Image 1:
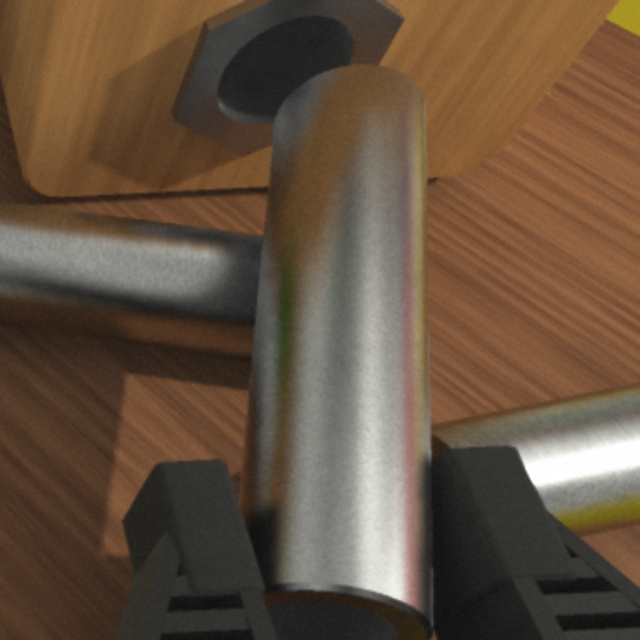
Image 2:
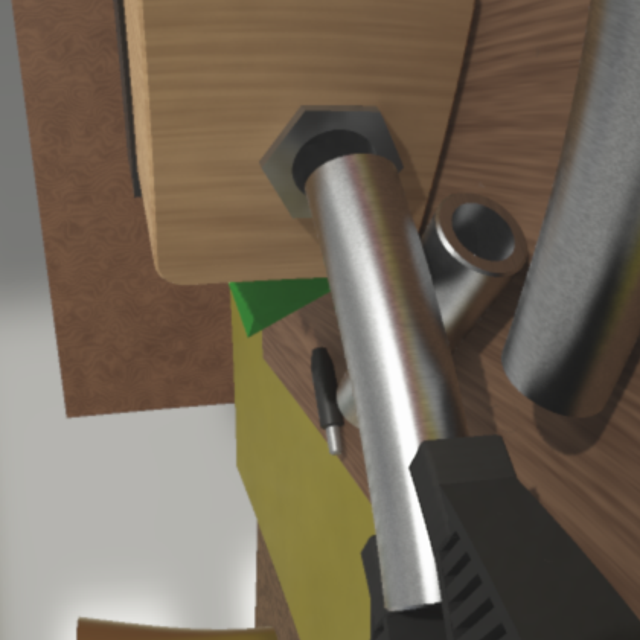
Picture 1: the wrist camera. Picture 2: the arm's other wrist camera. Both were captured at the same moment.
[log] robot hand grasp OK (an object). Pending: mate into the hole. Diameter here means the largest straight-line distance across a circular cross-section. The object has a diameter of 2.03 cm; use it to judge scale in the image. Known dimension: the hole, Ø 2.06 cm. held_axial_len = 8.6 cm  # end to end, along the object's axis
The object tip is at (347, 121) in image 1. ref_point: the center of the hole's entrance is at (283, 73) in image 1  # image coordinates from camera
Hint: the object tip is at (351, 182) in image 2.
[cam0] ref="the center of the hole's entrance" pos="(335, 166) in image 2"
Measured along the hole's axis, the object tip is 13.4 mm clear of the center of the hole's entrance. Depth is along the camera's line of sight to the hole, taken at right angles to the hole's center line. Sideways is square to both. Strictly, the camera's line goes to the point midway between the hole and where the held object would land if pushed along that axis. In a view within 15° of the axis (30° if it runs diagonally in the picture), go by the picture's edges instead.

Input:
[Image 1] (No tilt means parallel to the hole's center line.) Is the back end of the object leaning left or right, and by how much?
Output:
Left, 15.4°
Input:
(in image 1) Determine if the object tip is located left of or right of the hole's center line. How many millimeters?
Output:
Right, 4.9 mm
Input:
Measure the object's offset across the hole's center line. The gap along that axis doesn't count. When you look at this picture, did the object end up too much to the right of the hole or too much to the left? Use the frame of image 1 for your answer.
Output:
right
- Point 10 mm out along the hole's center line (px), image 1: (302, 114)
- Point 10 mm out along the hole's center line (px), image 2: (348, 192)
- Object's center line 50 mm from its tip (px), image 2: (409, 409)
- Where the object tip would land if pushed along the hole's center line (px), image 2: (332, 147)
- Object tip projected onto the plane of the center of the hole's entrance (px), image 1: (319, 65)
